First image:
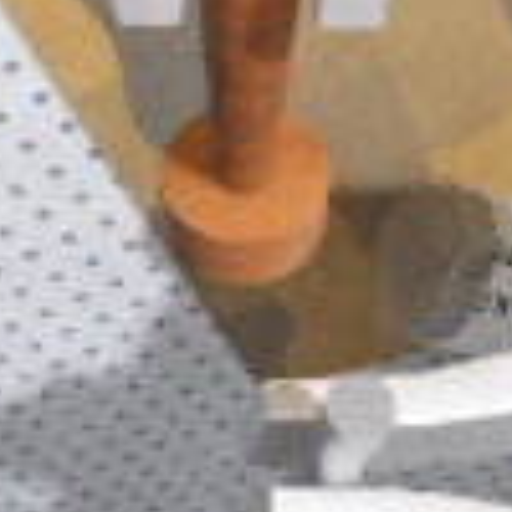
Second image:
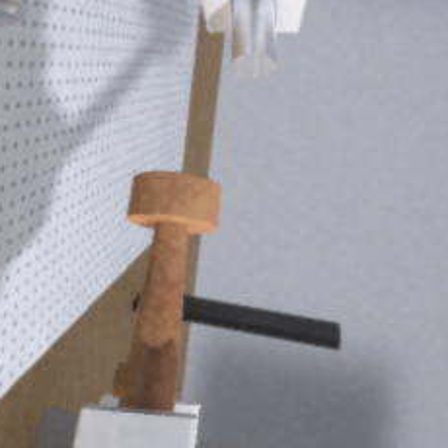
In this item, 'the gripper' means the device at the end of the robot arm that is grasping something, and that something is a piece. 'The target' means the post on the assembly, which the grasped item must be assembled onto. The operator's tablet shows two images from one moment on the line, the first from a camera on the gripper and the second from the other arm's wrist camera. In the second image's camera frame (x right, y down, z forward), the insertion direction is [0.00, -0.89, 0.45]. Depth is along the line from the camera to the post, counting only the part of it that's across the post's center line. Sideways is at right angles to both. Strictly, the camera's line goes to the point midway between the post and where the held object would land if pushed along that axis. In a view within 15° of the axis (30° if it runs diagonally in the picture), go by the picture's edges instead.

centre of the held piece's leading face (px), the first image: (243, 216)
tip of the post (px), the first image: (361, 406)
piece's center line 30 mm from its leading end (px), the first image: (247, 27)
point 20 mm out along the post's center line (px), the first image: (401, 333)
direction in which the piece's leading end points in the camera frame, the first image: [0.01, 0.52, 0.86]
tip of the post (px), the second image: (253, 67)
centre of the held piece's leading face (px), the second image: (177, 183)
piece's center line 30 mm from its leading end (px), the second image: (155, 343)
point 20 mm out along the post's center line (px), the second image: (253, 163)
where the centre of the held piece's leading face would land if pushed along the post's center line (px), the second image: (182, 108)
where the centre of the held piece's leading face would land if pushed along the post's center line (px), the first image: (223, 288)
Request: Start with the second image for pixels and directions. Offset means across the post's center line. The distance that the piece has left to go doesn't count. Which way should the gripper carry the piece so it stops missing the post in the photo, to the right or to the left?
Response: It should carry it to the right.
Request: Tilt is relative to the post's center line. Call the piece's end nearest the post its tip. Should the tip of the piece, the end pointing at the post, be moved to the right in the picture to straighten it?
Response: No
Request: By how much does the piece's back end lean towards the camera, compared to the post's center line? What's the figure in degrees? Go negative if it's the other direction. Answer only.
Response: -7
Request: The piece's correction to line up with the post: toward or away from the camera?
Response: Toward
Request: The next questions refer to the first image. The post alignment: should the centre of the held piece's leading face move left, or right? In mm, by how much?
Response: right, 20.2 mm
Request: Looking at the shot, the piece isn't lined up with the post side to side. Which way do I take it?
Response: Right
